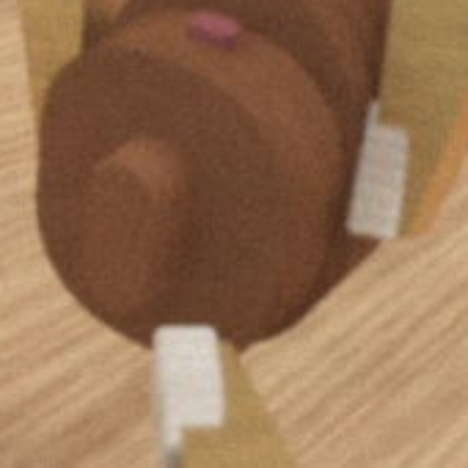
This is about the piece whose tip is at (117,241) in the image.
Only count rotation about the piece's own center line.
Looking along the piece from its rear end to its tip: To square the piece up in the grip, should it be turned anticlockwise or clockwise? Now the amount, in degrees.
14° clockwise

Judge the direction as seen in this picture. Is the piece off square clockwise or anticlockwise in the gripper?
Clockwise

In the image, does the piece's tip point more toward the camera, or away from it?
Toward
